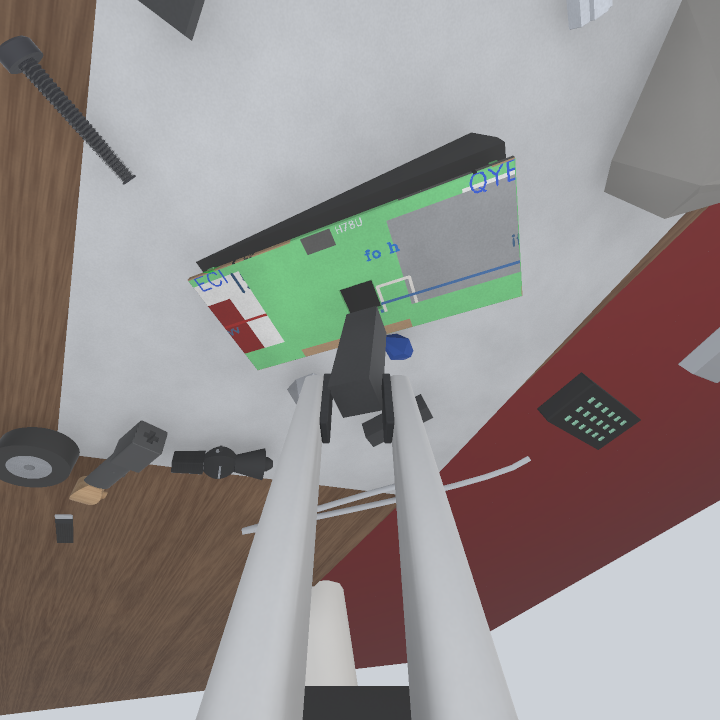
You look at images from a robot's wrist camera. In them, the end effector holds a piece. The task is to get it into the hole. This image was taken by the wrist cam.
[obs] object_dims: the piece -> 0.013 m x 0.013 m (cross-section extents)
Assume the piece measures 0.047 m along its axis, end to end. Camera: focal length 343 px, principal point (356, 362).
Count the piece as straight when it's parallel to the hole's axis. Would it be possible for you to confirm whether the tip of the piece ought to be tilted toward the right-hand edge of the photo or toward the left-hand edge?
It ought to be tilted toward the left-hand edge.

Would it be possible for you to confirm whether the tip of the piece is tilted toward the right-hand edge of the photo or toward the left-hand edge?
It is tilted toward the right-hand edge.

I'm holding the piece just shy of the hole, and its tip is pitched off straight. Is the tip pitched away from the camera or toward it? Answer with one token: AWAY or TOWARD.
AWAY

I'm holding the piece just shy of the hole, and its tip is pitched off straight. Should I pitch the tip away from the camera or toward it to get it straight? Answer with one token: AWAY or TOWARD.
TOWARD

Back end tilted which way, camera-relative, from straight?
Toward the camera.

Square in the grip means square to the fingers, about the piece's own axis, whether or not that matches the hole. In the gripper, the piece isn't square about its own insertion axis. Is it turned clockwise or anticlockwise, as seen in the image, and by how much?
anticlockwise, 20°

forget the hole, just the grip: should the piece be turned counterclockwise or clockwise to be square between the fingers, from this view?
clockwise

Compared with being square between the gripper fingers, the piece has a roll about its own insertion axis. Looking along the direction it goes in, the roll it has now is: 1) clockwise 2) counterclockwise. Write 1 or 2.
2

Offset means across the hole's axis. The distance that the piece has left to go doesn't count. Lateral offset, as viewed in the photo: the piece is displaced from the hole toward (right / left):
Right

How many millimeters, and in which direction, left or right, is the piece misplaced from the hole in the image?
2.5 mm, right

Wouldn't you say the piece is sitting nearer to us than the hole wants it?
No

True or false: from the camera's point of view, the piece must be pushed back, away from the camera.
False
